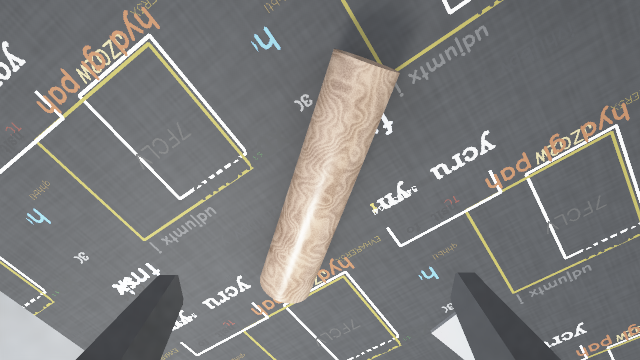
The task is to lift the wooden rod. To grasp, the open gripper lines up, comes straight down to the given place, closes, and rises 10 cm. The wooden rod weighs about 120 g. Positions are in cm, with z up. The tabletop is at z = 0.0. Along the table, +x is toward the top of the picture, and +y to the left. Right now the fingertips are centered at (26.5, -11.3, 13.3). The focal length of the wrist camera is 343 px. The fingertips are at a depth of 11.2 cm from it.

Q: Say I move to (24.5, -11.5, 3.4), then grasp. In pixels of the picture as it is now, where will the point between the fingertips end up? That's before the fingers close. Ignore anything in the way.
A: (319, 197)

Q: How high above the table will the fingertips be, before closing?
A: 3.4 cm

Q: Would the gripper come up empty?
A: Yes
